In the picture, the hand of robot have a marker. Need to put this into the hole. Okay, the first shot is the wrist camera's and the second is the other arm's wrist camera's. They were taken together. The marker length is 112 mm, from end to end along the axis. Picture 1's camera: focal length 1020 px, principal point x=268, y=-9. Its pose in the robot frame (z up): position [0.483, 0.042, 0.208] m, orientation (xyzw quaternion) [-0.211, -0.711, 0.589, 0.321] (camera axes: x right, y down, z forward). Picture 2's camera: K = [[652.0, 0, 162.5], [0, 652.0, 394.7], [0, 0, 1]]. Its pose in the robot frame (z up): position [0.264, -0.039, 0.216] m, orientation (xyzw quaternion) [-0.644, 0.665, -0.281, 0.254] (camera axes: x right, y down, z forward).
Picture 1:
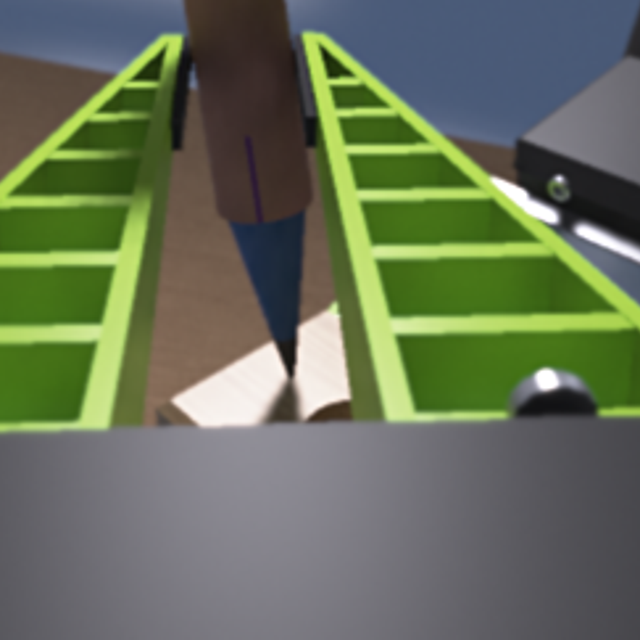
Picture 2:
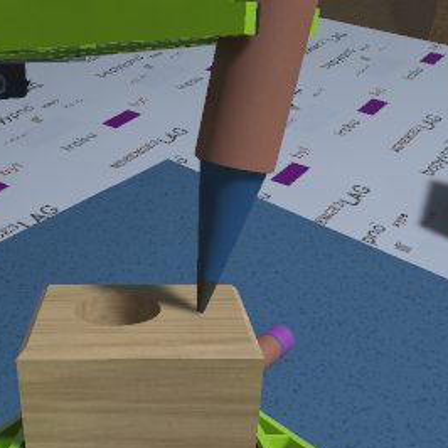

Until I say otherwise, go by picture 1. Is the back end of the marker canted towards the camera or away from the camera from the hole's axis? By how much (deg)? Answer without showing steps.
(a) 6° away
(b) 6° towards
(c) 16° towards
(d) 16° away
a
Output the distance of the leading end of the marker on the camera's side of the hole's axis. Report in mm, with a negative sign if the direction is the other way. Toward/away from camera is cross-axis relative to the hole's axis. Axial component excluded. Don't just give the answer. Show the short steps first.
Picture 1: leading end at x=291, y=375, hole at x=359, y=440
Picture 2: leading end at x=200, y=311, hole at x=117, y=309
Let g be the gap along the axis, d the offset away from picture 1's camera, and s the offset to the right in picture 1
s ≈ -10.2 mm
In picture 1 it looks 8.5 mm out along the axis: 0.75 g + 0.66 d + 0.03 s = 8.5
In picture 2 it looks -0.7 mm out along the axis: 0.93 g - 0.26 d - 0.24 s = -0.7
Solving: g = 0.3 mm, d = 13.0 mm
=> -13.0
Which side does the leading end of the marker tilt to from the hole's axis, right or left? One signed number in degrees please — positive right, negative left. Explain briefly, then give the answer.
Leading end at x=291, y=375
50 mm back along its center line: x=243, y=62
If it were straight, that would be at x=292, y=72
The difference has a component of 50.4 px left
At about 7.03 px/mm, that's 50.4 / 7.03 = 7.2 mm
Its back end leans asin(7.2 / 50) = 8° that way, so its leading end points right
=> +8
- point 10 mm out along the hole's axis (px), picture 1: x=361, y=381
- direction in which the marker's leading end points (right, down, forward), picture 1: [0.14, 0.97, 0.18]
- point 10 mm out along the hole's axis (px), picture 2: x=116, y=260
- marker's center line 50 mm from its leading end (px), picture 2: x=265, y=26
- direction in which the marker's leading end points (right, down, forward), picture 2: [-0.19, 0.88, 0.44]
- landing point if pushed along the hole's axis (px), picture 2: x=200, y=312
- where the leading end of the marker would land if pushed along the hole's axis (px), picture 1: x=291, y=376
